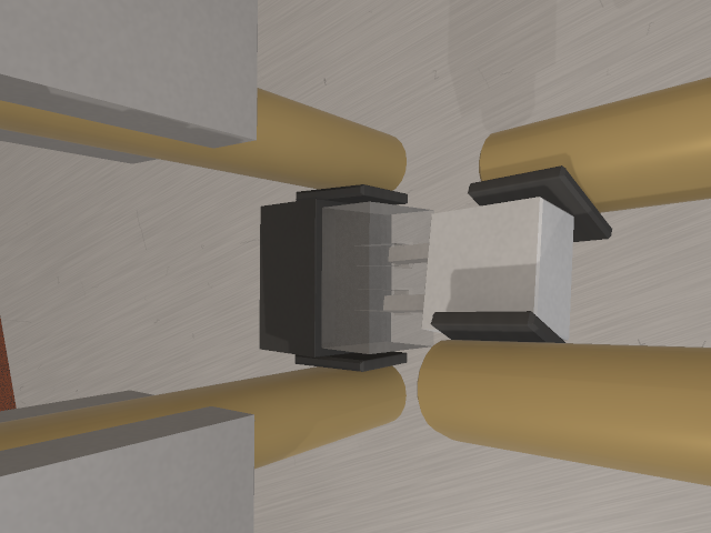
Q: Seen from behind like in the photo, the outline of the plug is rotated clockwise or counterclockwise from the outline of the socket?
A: clockwise

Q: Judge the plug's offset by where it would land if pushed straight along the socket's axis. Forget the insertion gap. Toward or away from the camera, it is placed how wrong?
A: Too much toward the camera

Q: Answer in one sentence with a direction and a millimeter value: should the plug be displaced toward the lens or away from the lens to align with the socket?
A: It should be displaced 5.6 mm away from the lens.

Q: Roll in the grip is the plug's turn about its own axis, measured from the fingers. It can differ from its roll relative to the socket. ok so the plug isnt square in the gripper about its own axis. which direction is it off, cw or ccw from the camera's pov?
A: ccw

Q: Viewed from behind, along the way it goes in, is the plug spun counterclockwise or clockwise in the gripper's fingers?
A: counterclockwise

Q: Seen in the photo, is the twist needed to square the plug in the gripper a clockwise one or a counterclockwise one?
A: It's a clockwise twist.

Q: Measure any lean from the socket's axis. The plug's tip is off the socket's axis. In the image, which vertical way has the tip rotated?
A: Down

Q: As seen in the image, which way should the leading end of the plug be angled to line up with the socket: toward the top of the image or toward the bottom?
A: top

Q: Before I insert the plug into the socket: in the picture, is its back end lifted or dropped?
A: Lifted
